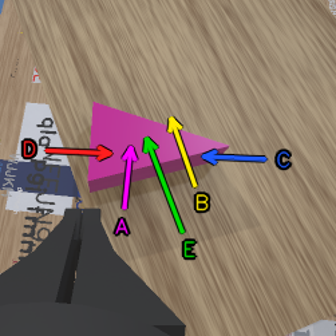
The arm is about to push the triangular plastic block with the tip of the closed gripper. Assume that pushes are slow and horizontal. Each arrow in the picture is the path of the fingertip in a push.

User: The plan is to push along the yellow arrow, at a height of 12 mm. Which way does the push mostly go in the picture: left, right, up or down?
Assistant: up

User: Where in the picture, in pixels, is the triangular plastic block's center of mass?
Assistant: (134, 149)

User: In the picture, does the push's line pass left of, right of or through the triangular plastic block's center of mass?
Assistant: Right of it

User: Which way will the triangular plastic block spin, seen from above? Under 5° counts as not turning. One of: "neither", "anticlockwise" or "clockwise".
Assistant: anticlockwise
